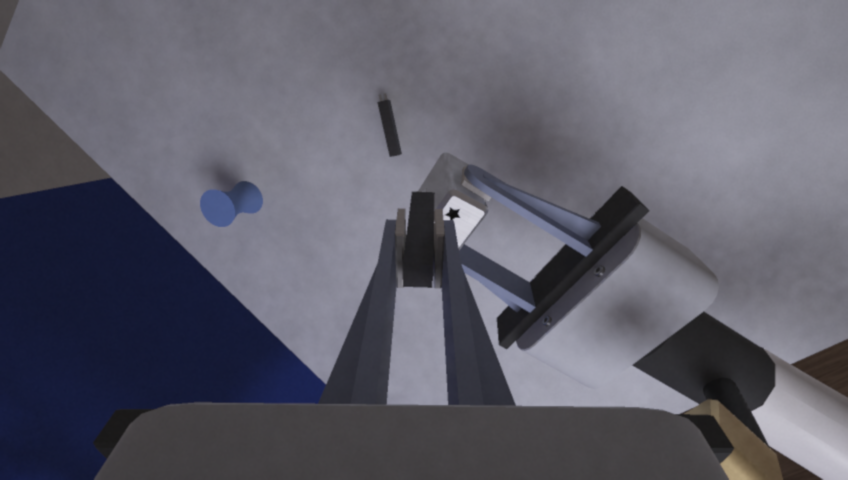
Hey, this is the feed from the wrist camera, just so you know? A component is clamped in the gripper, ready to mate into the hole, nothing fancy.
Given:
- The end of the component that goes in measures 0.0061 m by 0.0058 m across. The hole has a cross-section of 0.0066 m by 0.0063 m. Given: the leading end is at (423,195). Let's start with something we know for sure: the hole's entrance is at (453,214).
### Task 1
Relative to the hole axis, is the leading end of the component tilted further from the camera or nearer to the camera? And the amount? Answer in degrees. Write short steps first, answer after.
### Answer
Leading end at (423,195)
30 mm back along its center line: (420,240)
If it were straight, that would be at (425,238)
The difference has a component of 1.3 px further from the camera
At about 2.68 px/mm, that's 1.3 / 2.68 = 0.5 mm
Its rear end leans asin(0.5 / 30) = 1° that way, so its leading end points nearer to the camera
Answer: nearer, 1°
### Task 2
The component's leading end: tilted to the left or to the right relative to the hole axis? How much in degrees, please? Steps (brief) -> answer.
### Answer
Leading end at (423,195)
30 mm back along its center line: (420,240)
If it were straight, that would be at (425,238)
The difference has a component of 5.7 px to the left
At about 3.19 px/mm, that's 5.7 / 3.19 = 1.8 mm
Its rear end leans asin(1.8 / 30) = 3° that way, so its leading end points to the right
Answer: right, 3°
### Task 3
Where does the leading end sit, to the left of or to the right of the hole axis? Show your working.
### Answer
Leading end at (423,195), hole at (453,214)
Gap along the axis ≈ 5.1 mm
Pushed straight in, it lands at (423,189)
Its miss has a component of 26.7 px to the left
Scale that way ≈ 2.51 px/mm
Offset = 26.7 / 2.51 = 10.6 mm
Answer: left
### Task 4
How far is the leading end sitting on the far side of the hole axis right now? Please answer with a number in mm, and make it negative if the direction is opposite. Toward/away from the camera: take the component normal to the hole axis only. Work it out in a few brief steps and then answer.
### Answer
Leading end at (423,195), hole at (453,214)
Gap along the axis ≈ 5.1 mm
Pushed straight in, it lands at (423,189)
Its miss has a component of 28.1 px nearer to the camera
Scale that way ≈ 2.23 px/mm
Offset = 28.1 / 2.23 = 12.6 mm
Answer: -12.6
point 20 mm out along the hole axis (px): (458,241)
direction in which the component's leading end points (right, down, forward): [0.03, -0.57, 0.82]
